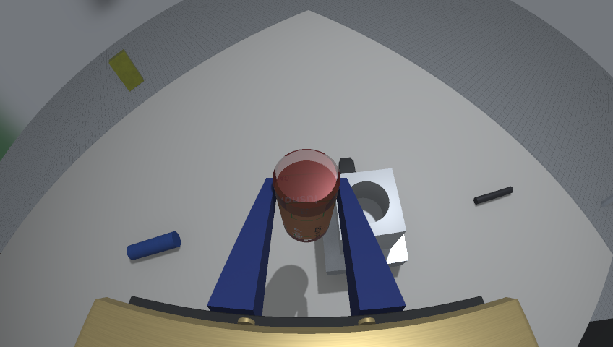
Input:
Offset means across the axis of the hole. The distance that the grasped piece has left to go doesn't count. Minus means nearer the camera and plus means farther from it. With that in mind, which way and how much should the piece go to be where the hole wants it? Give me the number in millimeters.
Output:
+15.7 mm
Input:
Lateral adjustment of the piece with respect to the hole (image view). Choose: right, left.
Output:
Right
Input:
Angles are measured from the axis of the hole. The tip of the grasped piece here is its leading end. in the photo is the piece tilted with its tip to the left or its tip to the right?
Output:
left
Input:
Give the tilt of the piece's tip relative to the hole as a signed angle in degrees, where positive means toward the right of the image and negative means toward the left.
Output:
-7°
